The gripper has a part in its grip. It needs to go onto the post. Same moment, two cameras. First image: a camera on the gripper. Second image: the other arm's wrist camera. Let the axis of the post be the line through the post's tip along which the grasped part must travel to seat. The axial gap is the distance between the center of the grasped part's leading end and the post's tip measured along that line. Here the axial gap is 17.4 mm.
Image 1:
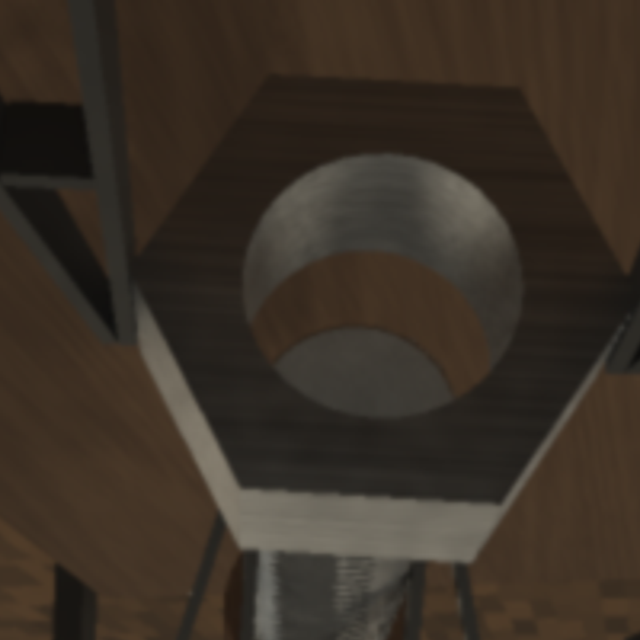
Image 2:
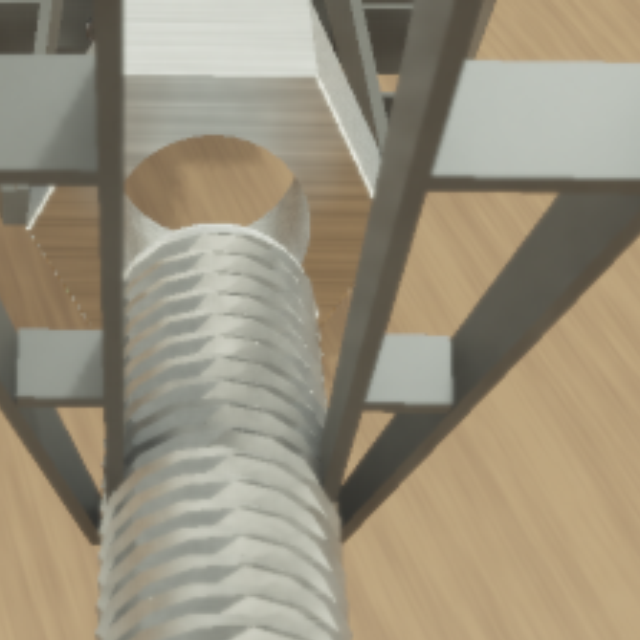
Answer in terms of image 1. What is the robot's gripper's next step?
It's lined up and straight, so guide it straight on.

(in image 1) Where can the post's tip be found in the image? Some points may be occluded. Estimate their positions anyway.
(354, 423)

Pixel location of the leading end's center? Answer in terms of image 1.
(366, 366)

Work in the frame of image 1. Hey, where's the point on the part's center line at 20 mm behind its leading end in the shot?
(382, 285)

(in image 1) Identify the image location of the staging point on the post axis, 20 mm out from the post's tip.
(367, 357)

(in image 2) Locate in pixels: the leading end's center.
(209, 233)

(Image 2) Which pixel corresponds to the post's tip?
(212, 314)

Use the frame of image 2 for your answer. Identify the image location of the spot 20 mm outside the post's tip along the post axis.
(209, 221)

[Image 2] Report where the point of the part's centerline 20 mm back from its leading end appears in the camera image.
(206, 150)

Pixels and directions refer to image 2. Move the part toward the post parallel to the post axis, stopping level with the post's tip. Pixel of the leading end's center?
(212, 314)

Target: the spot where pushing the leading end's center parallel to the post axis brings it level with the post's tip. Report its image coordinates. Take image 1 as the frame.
(354, 423)
